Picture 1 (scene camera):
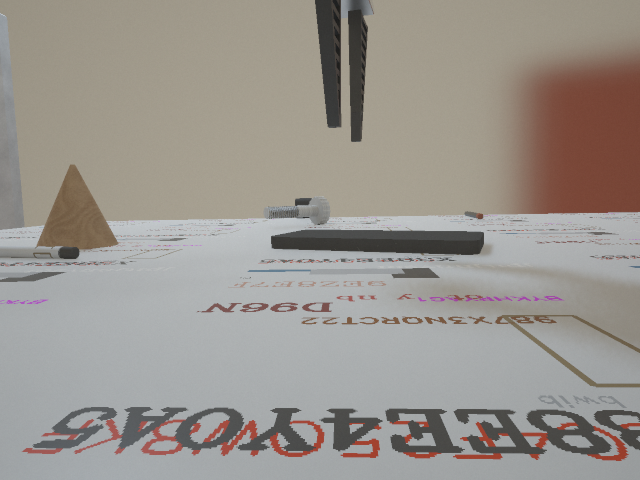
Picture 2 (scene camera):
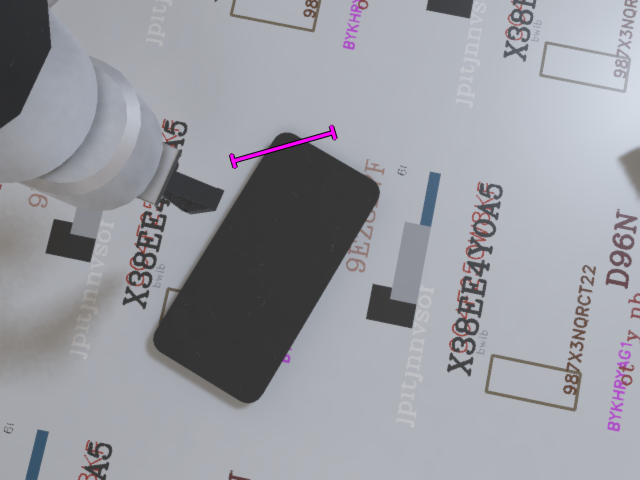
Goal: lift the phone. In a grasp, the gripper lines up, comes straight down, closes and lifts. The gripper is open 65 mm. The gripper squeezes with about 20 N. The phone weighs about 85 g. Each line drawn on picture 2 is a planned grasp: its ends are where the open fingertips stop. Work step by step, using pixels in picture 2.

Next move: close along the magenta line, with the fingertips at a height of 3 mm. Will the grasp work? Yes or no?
Open fingertips: [233, 161] and [333, 132]
Way in: clear.
The fingers overlap it by 6 mm from their tips.
They only catch its edge, so the first finger pushes it aside.
Answer: No
